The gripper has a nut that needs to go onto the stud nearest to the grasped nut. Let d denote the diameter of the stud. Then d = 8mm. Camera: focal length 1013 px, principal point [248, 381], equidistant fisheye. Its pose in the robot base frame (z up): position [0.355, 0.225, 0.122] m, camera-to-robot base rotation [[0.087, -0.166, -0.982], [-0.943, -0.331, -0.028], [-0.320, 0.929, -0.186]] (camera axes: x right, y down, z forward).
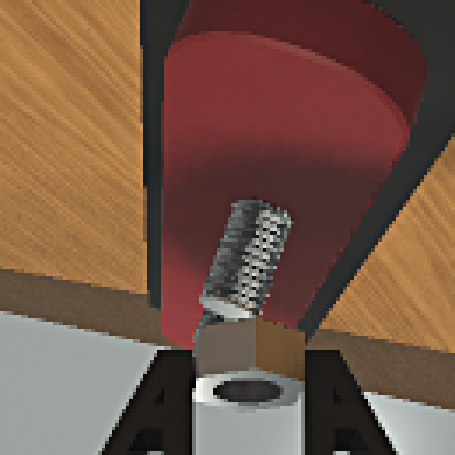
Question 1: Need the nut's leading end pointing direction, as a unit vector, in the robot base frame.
[-0.21, 0.30, -0.93]

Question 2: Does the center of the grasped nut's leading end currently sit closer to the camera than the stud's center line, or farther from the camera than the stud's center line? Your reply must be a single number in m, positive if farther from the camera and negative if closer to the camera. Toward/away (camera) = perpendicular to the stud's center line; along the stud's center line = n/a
0.0002

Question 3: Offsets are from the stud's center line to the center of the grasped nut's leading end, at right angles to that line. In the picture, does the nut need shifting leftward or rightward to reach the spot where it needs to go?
It needs shifting leftward.

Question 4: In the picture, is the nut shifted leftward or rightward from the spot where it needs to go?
It's shifted rightward.

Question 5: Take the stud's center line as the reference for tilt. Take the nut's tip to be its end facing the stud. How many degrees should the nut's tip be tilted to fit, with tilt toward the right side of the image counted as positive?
17.3°

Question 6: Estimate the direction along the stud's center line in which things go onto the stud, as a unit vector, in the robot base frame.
[0.00, 0.00, -1.00]

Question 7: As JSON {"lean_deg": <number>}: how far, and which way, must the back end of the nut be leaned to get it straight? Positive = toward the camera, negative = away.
{"lean_deg": -12.5}

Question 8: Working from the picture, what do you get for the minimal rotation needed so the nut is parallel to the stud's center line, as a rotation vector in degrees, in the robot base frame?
[-17, -12, 0]

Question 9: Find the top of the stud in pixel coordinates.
[228, 310]

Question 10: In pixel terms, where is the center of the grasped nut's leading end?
[248, 340]

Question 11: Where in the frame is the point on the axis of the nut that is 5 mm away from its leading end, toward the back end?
[248, 378]

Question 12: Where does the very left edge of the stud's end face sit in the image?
[199, 300]

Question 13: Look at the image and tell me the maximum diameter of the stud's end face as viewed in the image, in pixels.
62 px

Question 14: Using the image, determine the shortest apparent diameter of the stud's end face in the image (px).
15 px

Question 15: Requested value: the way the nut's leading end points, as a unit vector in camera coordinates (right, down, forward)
[0.00, -0.93, 0.37]

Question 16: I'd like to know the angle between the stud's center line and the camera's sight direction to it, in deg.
75.9°

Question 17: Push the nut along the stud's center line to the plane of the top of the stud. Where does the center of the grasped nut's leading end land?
[254, 320]

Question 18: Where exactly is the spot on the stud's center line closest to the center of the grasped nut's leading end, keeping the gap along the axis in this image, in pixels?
[221, 330]

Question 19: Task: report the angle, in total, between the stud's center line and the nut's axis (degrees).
21.2°
